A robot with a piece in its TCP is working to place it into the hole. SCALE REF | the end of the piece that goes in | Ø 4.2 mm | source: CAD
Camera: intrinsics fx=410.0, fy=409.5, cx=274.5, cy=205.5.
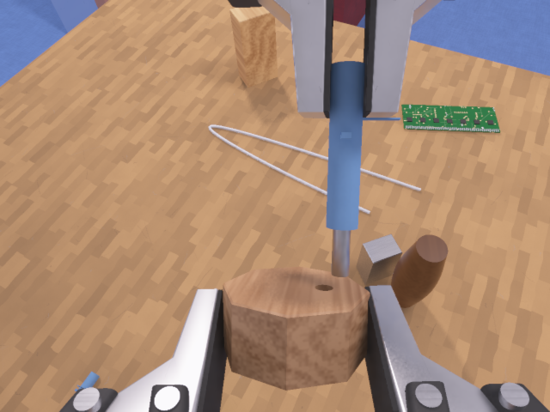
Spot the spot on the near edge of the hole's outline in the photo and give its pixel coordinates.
(323, 290)
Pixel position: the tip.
(340, 274)
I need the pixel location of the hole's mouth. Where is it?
(324, 287)
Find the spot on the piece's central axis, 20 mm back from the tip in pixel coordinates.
(343, 191)
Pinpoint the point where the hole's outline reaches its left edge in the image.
(314, 287)
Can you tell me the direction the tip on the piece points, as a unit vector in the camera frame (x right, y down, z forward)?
[-0.01, 0.99, 0.14]
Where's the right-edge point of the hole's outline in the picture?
(333, 288)
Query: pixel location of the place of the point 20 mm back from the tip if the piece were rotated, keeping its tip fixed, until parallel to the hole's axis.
(343, 191)
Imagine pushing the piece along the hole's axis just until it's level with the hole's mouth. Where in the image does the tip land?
(339, 288)
